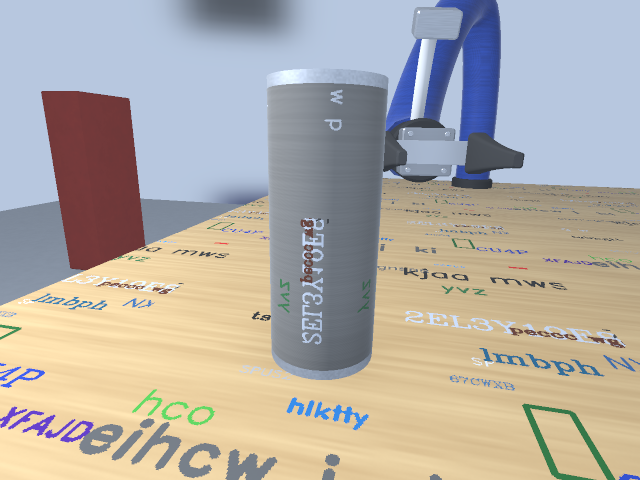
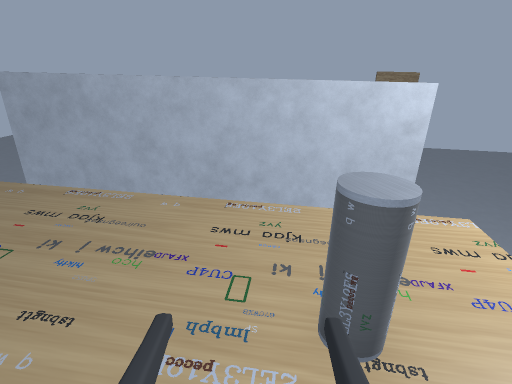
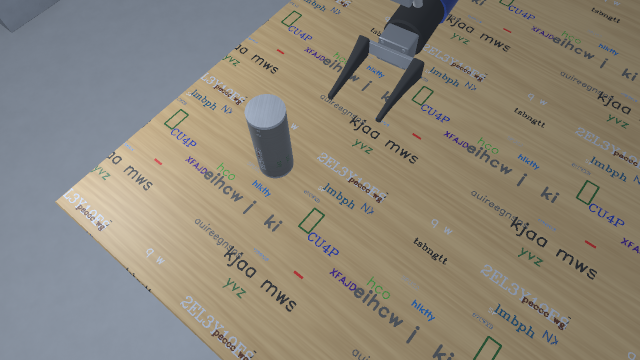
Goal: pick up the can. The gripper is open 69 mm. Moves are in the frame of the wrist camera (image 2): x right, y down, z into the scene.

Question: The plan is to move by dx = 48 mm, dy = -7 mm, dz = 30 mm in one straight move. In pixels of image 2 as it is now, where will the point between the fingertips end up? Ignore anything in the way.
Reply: (336, 285)

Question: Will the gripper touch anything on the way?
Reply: No.

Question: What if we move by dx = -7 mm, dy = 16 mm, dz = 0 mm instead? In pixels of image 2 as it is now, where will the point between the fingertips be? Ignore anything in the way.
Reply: (233, 357)

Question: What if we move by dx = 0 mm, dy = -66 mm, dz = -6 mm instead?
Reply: (248, 176)

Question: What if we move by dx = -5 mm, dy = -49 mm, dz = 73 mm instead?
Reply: (244, 206)

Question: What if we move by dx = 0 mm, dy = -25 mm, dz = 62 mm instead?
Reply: (250, 243)

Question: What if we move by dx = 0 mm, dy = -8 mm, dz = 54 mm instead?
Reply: (250, 271)

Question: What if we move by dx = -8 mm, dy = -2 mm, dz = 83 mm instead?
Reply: (240, 270)
